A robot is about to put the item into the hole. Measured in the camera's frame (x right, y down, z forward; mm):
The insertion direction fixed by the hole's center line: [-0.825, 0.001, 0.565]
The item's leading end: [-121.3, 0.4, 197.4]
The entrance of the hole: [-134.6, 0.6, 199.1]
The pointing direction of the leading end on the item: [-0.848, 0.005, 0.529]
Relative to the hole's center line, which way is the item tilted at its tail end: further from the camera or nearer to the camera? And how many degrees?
Further, 2°
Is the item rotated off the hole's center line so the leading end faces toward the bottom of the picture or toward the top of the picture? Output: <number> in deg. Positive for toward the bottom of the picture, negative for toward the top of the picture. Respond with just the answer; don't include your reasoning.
0
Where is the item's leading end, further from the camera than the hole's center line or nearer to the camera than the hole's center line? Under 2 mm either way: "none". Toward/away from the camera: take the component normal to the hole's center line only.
Further
